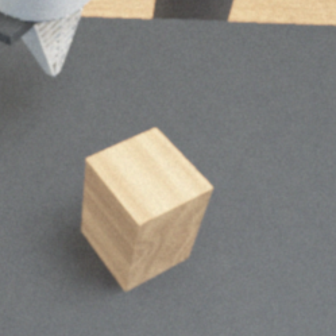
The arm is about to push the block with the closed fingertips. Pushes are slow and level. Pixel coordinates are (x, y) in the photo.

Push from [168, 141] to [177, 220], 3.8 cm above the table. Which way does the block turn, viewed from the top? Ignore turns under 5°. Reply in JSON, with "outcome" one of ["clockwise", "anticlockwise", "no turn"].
{"outcome": "clockwise"}

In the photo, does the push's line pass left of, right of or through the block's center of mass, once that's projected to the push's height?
Right of it

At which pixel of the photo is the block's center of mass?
[140, 211]

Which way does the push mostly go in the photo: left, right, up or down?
down
